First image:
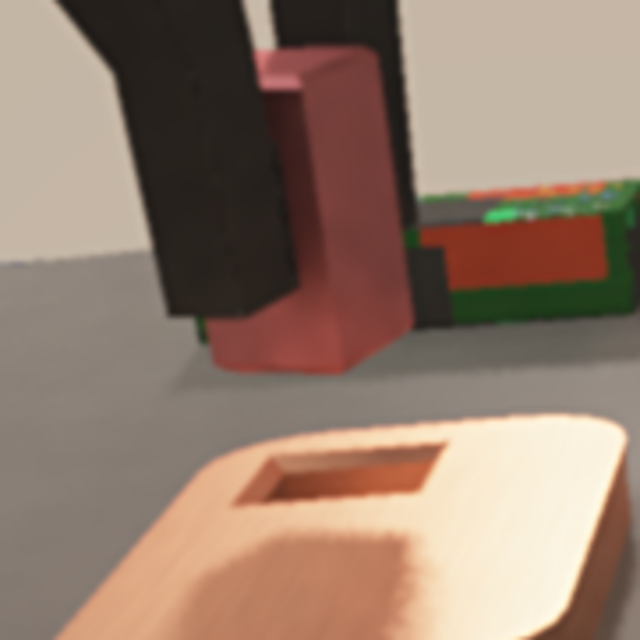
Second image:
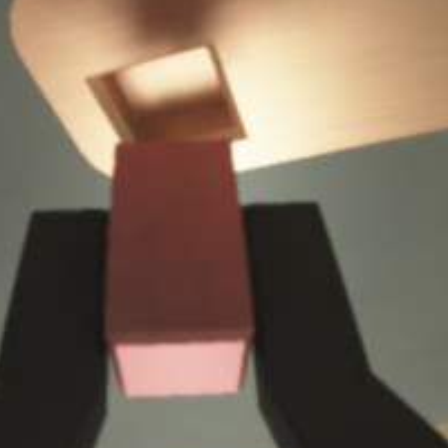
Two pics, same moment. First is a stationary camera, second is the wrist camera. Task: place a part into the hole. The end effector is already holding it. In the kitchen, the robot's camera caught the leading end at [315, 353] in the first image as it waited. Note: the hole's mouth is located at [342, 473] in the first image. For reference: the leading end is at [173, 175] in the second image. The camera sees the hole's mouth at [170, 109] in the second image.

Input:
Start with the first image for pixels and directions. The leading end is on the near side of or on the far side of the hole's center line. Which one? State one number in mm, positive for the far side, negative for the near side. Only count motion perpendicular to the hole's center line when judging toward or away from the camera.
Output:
-0.5

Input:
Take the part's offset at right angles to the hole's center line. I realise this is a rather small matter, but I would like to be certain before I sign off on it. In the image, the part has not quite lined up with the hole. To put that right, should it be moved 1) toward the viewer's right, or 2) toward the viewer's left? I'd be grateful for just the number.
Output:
1

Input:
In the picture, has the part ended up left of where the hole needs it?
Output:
Yes

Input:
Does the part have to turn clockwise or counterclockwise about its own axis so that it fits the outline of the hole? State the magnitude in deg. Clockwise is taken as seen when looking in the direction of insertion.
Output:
18° counterclockwise

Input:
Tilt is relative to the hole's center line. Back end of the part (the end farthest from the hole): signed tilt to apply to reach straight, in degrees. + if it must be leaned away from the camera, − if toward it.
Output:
3°

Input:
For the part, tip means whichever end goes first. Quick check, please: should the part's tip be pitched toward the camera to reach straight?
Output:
Yes
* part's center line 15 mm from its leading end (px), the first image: [293, 208]
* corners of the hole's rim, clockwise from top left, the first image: [282, 457], [433, 445], [407, 490], [247, 501]
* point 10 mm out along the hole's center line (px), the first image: [329, 379]
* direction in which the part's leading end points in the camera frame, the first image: [0.11, 0.90, 0.42]
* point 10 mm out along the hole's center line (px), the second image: [167, 157]
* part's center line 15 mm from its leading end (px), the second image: [176, 264]
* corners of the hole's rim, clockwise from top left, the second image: [98, 83], [206, 54], [236, 134], [139, 156]
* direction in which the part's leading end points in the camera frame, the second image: [-0.06, -0.78, 0.63]
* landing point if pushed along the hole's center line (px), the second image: [176, 112]
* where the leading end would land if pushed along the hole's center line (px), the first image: [333, 475]

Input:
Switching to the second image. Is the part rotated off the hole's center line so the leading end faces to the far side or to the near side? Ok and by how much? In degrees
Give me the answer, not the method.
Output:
1° to the far side

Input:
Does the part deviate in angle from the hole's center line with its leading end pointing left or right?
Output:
left
